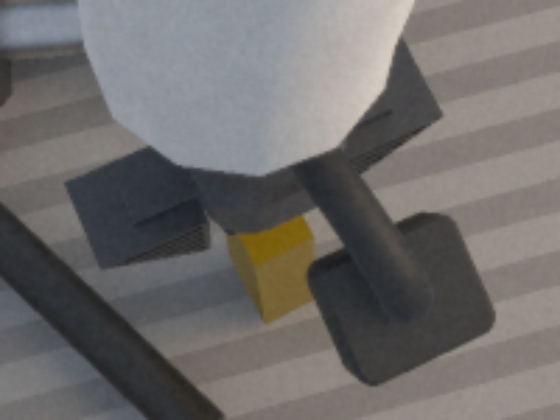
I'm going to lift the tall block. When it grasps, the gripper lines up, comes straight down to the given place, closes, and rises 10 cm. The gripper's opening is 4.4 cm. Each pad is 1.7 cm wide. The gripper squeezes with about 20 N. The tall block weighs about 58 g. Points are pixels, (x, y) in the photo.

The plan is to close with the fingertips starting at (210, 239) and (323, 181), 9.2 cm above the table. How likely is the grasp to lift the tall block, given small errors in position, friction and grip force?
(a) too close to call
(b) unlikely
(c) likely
a
